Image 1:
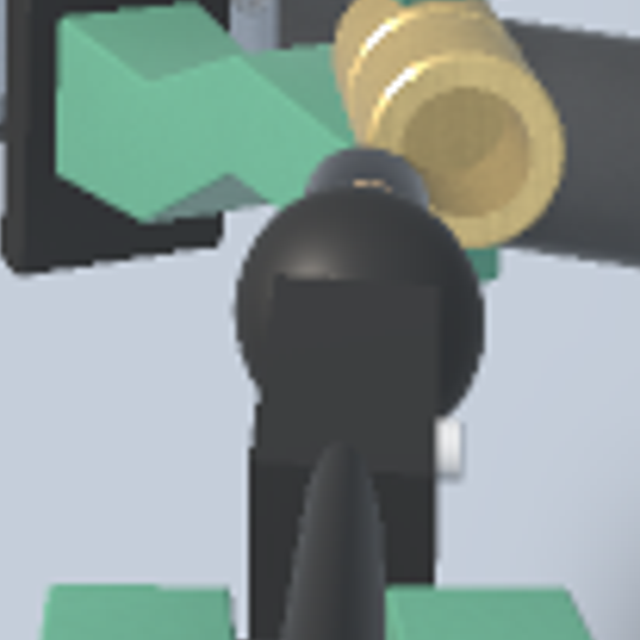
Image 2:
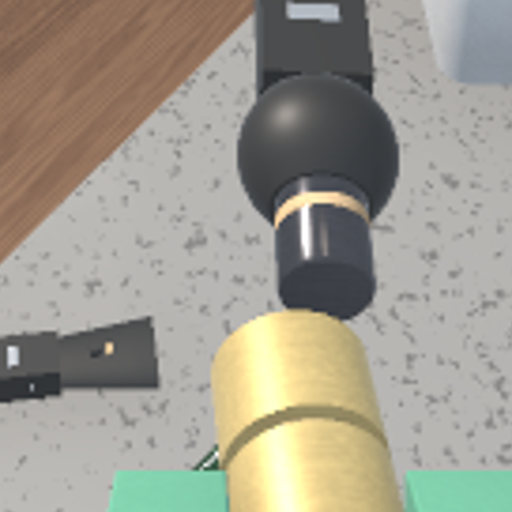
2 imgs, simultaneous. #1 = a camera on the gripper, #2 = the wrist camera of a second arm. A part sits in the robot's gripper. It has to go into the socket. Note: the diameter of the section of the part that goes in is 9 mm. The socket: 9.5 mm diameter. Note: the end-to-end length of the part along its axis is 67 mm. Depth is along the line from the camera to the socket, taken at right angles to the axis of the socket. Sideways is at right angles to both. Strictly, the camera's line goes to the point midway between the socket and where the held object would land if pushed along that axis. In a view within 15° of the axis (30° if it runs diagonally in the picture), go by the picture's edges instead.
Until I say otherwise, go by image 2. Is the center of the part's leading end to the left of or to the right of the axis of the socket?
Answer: right
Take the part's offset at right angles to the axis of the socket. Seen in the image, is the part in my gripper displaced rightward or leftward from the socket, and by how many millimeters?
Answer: Rightward, 5 mm
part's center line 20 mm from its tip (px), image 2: [315, 124]
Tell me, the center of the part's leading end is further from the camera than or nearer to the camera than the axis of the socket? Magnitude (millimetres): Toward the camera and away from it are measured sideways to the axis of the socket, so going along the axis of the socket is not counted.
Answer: 7 mm nearer
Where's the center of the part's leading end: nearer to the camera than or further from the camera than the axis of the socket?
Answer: nearer
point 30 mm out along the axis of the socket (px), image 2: [251, 151]
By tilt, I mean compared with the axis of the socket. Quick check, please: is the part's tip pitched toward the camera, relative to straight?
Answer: No
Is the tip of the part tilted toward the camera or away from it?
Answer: away
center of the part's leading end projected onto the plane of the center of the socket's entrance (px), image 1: [364, 196]
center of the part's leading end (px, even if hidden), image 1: [366, 203]
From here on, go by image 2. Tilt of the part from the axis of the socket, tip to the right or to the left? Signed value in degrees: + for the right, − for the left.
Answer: -7.1
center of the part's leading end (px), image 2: [326, 292]
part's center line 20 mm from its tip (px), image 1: [356, 348]
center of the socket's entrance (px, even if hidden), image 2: [289, 368]
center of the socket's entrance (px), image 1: [466, 152]
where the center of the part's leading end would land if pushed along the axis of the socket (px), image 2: [329, 304]
